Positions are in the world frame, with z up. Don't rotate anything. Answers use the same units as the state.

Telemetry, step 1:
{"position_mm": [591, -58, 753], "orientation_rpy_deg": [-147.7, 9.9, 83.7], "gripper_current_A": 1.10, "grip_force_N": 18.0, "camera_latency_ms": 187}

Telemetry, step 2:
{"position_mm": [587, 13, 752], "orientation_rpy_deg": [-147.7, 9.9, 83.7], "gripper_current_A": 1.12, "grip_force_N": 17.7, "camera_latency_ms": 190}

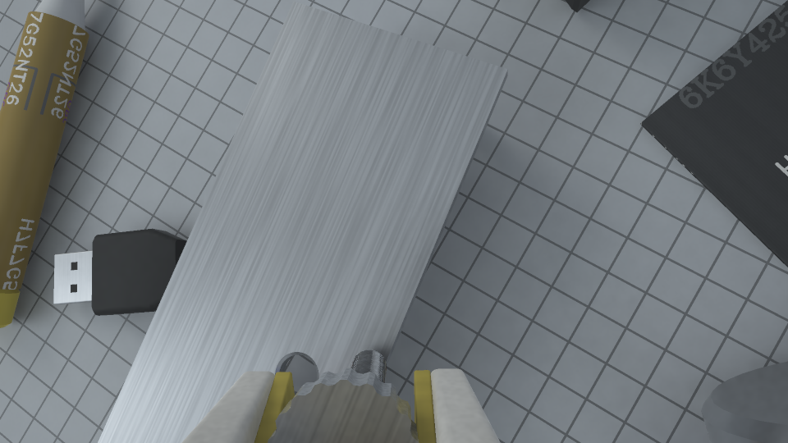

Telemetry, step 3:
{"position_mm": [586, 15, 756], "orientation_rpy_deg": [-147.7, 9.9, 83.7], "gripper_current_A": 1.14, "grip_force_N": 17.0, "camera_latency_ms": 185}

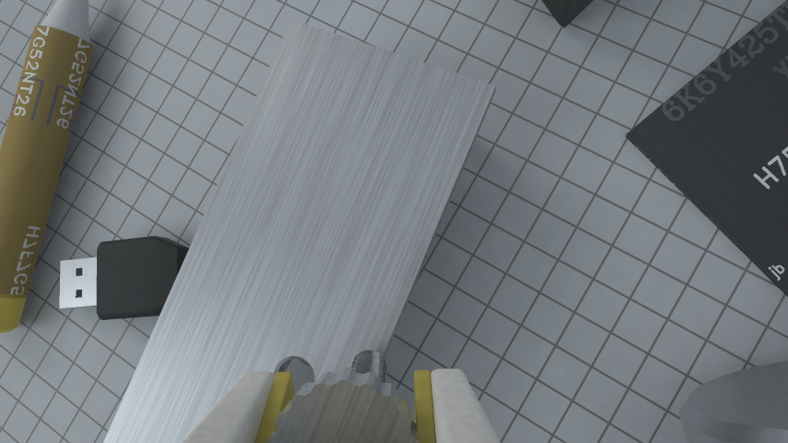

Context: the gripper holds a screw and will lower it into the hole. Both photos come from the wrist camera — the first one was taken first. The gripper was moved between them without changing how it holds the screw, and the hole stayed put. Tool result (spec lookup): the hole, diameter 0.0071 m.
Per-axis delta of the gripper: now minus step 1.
[-5, 73, 3]
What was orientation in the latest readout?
[-147.7, 9.9, 83.7]
